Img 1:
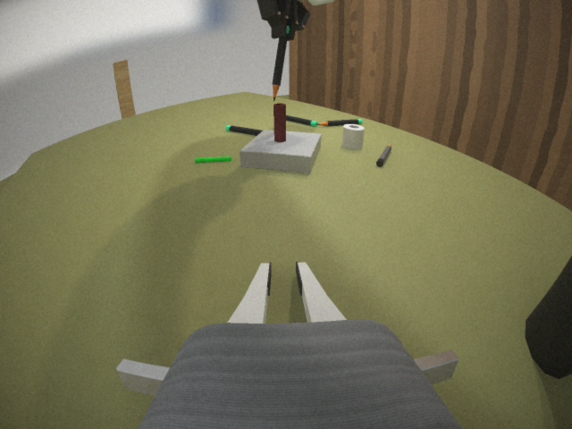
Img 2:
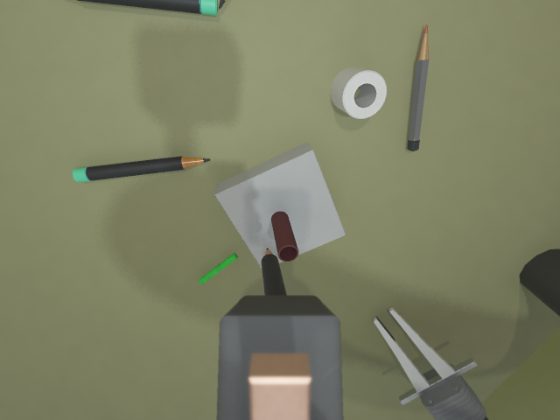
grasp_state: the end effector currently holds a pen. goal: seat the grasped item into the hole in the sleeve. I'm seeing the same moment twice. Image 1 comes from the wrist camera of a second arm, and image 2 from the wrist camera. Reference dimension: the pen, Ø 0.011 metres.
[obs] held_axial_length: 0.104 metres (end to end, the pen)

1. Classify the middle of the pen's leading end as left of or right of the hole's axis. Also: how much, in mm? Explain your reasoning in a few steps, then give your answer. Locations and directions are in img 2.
Leading end at (267, 248), hole at (288, 253)
Gap along the axis ≈ 1.4 mm
Pushed straight in, it lands at (267, 247)
Its miss has a component of 19.6 px left
Scale that way ≈ 1.4 px/mm
Offset = 19.6 / 1.4 = 14.0 mm
=> left, 14.0 mm
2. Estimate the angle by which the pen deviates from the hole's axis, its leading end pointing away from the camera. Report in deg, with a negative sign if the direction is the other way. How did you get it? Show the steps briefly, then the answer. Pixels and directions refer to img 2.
If it were straight, the pen would be seen about 38° from end-on
It's seen about 23° from end-on
Its tail end leans 38 - 23 = 15° towards the camera, so its leading end points away from the camera
=> 15
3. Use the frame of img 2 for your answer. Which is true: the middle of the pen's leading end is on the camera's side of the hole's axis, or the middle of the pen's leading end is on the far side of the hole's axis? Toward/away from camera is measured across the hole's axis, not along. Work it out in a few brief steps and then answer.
Img 2: leading end at (267, 248), hole at (288, 253)
Img 1: leading end at (273, 101), hole at (279, 104)
Let g be the gap along the axis, d the offset away from img 2's camera, and s the offset to the right in img 2
s ≈ -14.0 mm
In img 2 it looks -7.0 mm out along the axis: 0.64 g + 0.77 d + 0.04 s = -7.0
In img 1 it looks 4.1 mm out along the axis: 0.98 g - 0.16 d - 0.09 s = 4.1
Solving: g = 1.3 mm, d = -9.5 mm
=> camera's side
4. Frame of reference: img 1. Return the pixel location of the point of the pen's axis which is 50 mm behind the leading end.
(279, 64)
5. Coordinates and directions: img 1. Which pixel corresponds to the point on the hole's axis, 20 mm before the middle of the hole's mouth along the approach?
(279, 88)
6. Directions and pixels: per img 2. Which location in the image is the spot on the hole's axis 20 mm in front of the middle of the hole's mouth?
(293, 272)
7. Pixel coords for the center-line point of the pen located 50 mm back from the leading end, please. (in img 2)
(273, 284)
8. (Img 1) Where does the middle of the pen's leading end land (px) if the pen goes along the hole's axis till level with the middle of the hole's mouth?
(273, 102)
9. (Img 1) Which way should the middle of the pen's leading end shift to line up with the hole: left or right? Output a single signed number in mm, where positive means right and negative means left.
7.1
